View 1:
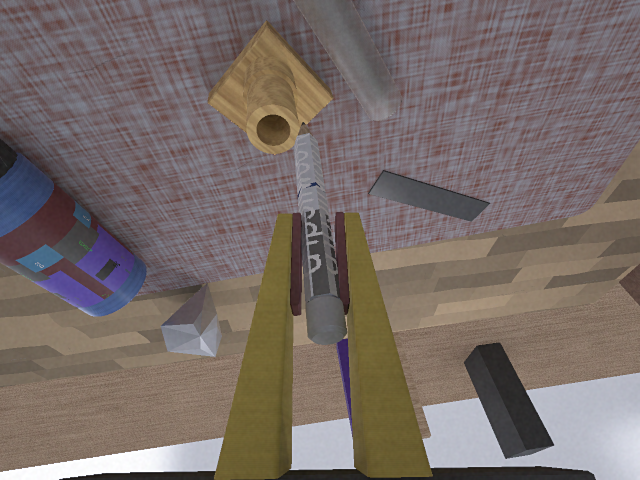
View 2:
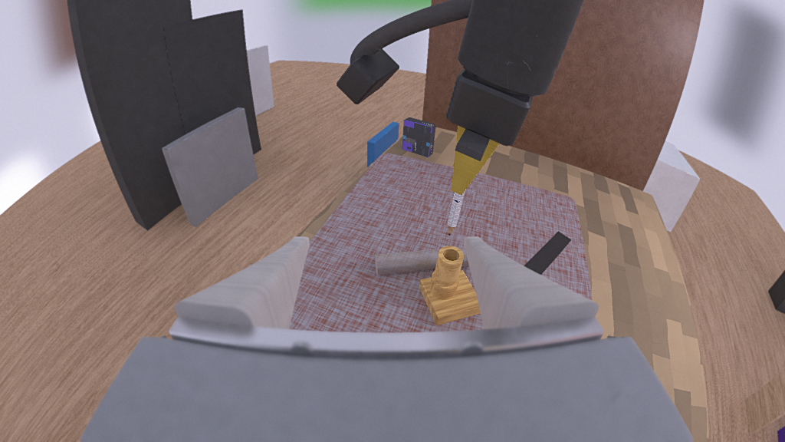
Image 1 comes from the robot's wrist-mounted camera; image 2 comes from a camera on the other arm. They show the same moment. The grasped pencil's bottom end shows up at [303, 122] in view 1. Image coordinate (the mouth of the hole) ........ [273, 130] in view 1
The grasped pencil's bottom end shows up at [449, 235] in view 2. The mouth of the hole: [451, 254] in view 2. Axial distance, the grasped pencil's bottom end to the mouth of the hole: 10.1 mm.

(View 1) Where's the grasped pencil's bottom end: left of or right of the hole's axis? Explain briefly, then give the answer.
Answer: Leading end at [303, 122], hole at [273, 130]
Gap along the axis ≈ 10.1 mm
Pushed straight in, it lands at [300, 111]
Its miss has a component of 29.8 px right
Scale that way ≈ 2.28 px/mm
Offset = 29.8 / 2.28 = 13.1 mm
Answer: Right
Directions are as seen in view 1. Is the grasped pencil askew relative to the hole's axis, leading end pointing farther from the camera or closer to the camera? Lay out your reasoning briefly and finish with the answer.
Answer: If it were straight, the grasped pencil would be seen about 28° from end-on
It's seen about 30° from end-on
Its back end leans 30 - 28 = 2° farther from the camera, so its leading end points closer to the camera
Answer: Closer
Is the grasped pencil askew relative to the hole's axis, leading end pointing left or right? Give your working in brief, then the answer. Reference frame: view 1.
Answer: Leading end at [303, 122]
50 mm back along its center line: [312, 207]
If it were straight, that would be at [319, 202]
The difference has a component of 7.3 px left
At about 3.19 px/mm, that's 7.3 / 3.19 = 2.3 mm
Its back end leans asin(2.3 / 50) = 3° that way, so its leading end points right
Answer: Right
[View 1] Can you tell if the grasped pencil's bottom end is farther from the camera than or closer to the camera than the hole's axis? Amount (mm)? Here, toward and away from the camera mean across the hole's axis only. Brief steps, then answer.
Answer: View 1: leading end at [303, 122], hole at [273, 130]
View 2: leading end at [449, 235], hole at [451, 254]
Let g be the gap along the axis, d the offset away from view 1's camera, and s the offset to the right in view 1
s ≈ 13.1 mm
In view 1 it looks -2.5 mm out along the axis: 0.49 g + 0.87 d - 0.08 s = -2.5
In view 2 it looks 16.8 mm out along the axis: 0.72 g - 0.07 d + 0.69 s = 16.8
Solving: g = 10.1 mm, d = -7.3 mm
Answer: Closer, 7.3 mm
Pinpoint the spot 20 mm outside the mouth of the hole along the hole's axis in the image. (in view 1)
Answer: [275, 156]
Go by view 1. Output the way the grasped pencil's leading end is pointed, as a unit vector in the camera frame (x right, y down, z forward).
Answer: [-0.09, -0.77, 0.63]
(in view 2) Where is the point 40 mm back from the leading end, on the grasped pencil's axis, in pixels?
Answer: [457, 202]
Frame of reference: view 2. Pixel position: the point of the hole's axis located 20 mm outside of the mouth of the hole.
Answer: [455, 238]
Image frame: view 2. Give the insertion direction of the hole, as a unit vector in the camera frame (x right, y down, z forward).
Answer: [-0.03, 0.77, 0.64]
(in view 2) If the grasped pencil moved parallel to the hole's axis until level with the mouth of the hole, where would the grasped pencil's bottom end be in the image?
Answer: [447, 243]
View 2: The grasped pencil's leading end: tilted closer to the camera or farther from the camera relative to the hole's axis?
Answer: Farther
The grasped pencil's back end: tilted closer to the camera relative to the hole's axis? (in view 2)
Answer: Yes
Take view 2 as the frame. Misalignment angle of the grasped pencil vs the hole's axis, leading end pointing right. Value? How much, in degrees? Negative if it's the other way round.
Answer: -1
